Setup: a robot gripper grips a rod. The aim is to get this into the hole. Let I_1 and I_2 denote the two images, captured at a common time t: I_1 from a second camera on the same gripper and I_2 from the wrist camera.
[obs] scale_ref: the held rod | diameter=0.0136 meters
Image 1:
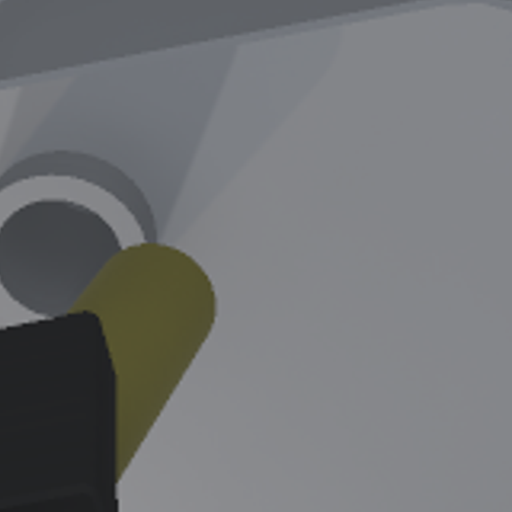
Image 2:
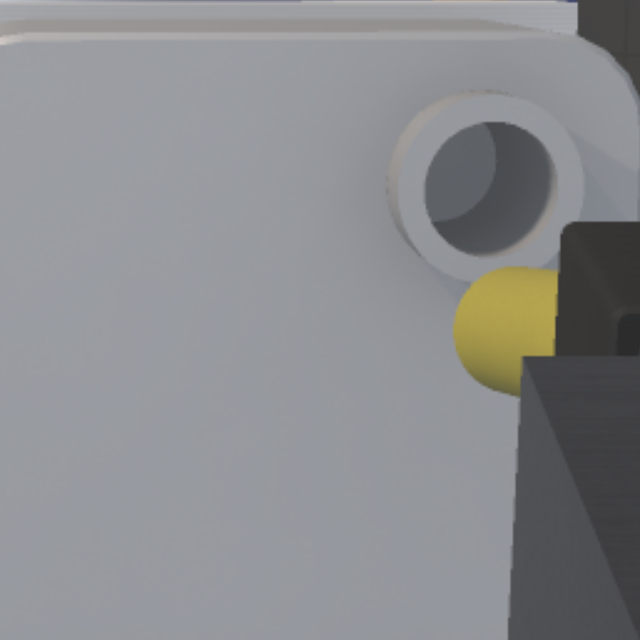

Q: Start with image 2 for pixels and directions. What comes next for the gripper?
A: Tilt the rod's tail end 7° left and 7° toward the bottom of the picture, pivoting on its tip. Move the rod 13.2 mm toward the top of the picture. Then guide it straight in.

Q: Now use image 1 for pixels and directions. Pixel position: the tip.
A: [154, 302]

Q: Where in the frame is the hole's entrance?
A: [57, 259]

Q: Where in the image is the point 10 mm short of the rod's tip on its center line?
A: [130, 336]

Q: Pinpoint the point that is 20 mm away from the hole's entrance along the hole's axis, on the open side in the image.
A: [28, 339]

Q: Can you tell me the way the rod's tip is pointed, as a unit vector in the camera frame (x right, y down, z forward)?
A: [0.34, -0.41, 0.85]

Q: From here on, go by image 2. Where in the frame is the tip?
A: [513, 329]

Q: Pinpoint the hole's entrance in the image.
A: [491, 190]

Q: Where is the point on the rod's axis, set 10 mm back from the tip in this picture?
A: [548, 336]

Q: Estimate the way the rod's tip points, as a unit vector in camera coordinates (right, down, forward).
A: [-0.23, -0.07, 0.97]

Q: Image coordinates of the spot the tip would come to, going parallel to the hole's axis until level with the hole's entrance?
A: [483, 306]

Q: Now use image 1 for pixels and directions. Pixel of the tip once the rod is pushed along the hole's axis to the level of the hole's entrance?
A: [169, 246]

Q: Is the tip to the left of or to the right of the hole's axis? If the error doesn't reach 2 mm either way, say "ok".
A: Right

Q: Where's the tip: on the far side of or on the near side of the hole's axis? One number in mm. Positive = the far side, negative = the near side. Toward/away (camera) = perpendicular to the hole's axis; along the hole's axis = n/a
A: -5.9

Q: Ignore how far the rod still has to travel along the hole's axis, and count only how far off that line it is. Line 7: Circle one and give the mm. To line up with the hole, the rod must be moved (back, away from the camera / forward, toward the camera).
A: Back, away from the camera, 5.9 mm
